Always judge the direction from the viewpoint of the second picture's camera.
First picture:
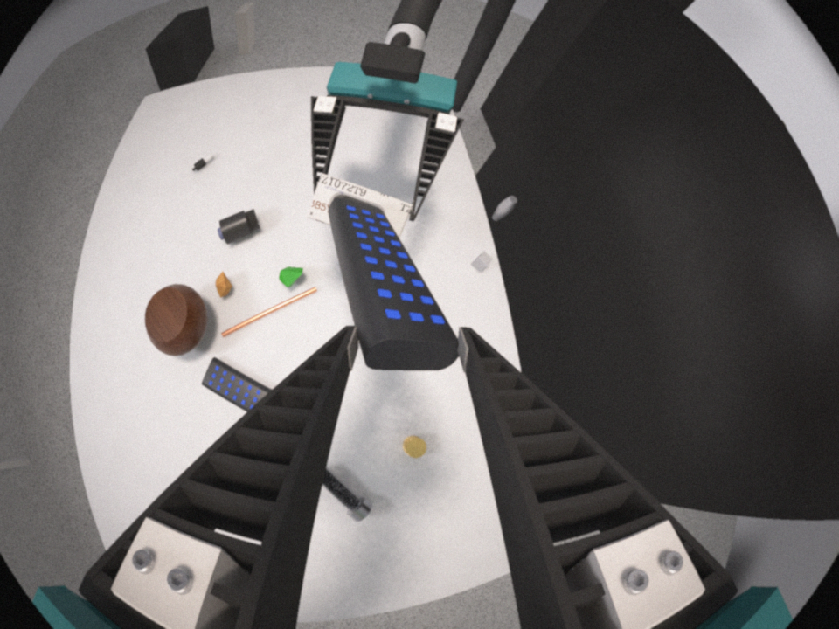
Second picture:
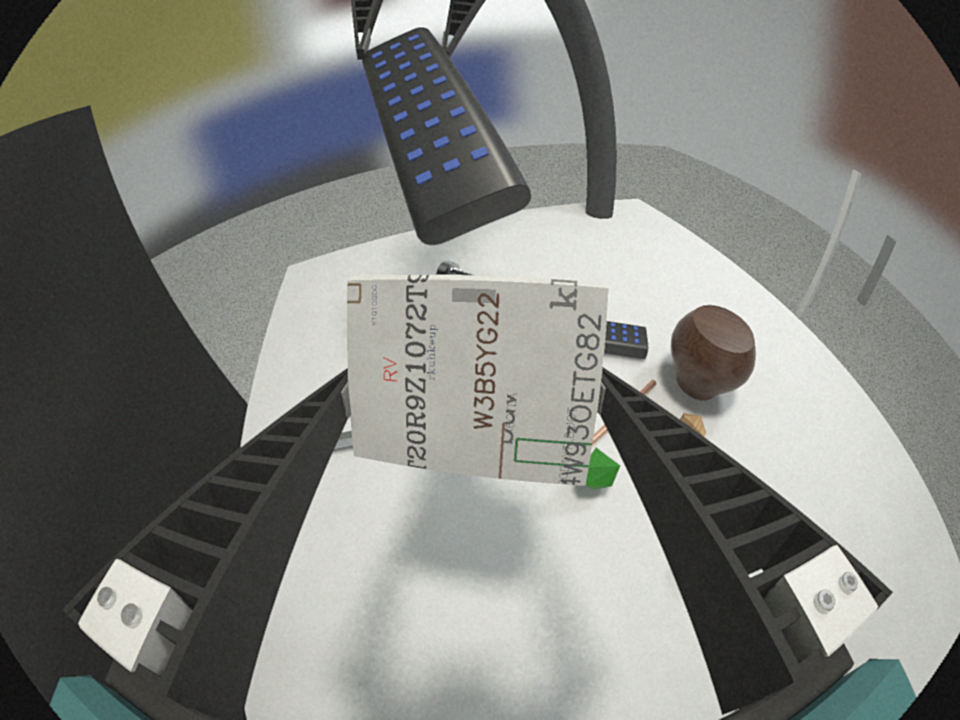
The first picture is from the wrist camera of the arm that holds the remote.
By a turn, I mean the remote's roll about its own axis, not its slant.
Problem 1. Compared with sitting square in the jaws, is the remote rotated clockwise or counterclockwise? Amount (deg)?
Counterclockwise, 24.8°

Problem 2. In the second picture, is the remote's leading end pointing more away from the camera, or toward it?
Toward

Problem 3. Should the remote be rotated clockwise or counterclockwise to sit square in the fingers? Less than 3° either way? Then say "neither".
Clockwise

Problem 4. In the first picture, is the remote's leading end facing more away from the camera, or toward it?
Away
